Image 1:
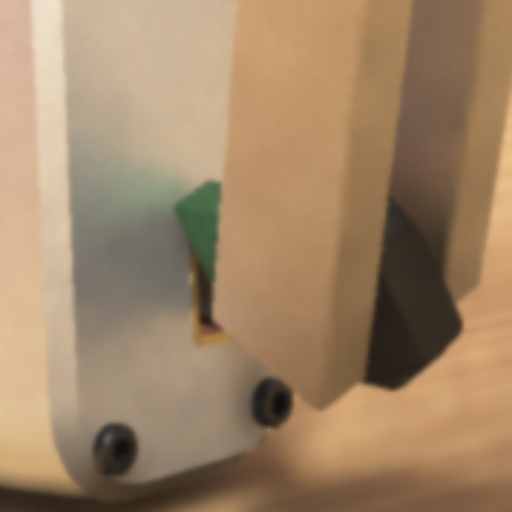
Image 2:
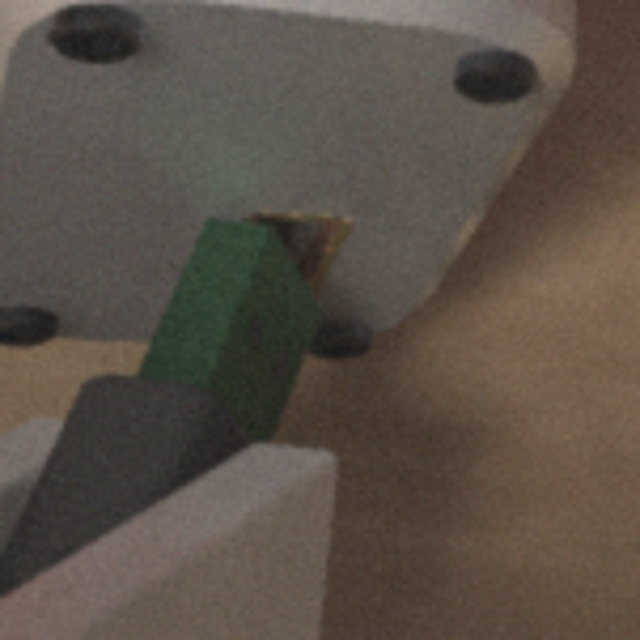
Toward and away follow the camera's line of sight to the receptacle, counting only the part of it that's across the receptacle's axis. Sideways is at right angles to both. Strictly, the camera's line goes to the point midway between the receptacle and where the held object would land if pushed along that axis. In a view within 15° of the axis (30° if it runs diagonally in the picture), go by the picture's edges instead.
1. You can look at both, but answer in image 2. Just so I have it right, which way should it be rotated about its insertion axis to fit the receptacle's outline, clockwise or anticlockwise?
Clockwise
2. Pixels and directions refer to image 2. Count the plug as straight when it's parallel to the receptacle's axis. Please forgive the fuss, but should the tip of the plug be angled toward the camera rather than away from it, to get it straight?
Yes
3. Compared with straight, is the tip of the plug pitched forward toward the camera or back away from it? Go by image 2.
The tip is pitched back away from the camera.
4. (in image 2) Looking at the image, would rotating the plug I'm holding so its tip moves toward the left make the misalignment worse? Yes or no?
No
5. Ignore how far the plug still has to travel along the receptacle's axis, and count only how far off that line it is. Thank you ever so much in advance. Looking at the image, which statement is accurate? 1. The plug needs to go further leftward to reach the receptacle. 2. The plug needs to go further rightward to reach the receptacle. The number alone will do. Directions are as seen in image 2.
2
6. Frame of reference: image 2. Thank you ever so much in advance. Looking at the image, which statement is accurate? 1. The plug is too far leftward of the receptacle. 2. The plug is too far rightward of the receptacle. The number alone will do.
1
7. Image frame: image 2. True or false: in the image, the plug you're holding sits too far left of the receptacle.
True
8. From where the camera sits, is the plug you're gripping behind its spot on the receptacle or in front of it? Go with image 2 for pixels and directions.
In front
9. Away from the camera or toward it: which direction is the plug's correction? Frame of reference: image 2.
Away from the camera.
